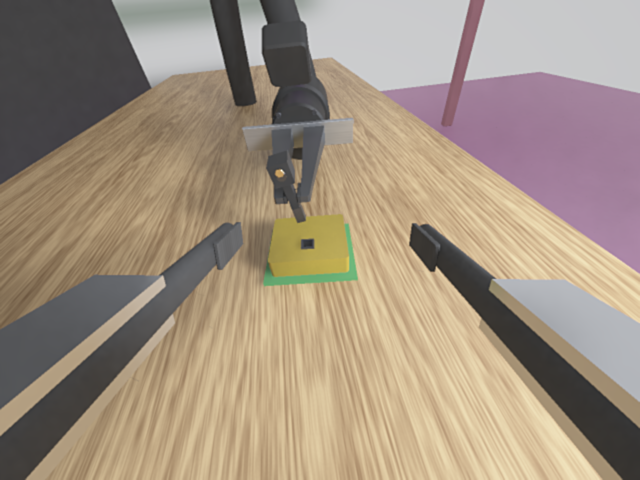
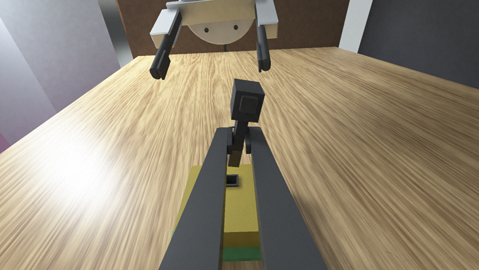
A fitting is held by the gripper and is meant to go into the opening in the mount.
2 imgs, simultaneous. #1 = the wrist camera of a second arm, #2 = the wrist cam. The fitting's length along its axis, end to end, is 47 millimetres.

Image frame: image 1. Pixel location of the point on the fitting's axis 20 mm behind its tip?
[292, 196]
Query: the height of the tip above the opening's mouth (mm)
19
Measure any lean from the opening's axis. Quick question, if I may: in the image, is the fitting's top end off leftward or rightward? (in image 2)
It is off 10.8° rightward.
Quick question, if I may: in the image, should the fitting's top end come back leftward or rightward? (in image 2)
It should come back 10.8° leftward.
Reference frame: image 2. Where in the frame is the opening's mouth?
[230, 179]
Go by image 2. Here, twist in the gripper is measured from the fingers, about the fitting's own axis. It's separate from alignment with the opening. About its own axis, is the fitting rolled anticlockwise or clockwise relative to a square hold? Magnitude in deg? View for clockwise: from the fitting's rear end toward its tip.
Can't tell exactly from this view: probably between 23.0° clockwise and 10.0° anticlockwise. A closer look or another angle would help.
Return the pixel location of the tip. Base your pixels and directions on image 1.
[301, 219]
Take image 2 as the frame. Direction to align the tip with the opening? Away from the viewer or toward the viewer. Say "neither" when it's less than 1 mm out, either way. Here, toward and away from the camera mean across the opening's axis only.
Away
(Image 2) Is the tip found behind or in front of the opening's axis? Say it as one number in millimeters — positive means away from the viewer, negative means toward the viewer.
-5
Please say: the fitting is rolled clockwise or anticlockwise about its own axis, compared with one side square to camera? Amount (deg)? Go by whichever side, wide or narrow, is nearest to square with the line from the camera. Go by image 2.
Unclear from this view: somewhere between 13.0° clockwise and 20.0° anticlockwise. I'd look again from closer, or from another side.
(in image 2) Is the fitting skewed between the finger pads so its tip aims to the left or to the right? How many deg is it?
10.8° left
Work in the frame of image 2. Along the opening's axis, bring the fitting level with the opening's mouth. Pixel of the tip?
[234, 185]
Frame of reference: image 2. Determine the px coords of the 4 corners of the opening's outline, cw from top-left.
[225, 175], [236, 175], [236, 183], [225, 184]
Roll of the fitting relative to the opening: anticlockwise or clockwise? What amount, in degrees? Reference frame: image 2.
Unclear from this view: probably between 9.0° clockwise and 24.0° anticlockwise. I'd look again from closer, or from another side.
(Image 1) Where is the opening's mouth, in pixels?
[307, 243]
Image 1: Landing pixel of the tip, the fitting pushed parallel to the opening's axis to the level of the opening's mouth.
[304, 238]
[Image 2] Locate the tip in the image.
[233, 163]
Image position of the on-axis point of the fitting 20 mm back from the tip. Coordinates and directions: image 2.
[238, 135]
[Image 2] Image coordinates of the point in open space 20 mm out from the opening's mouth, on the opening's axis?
[229, 156]
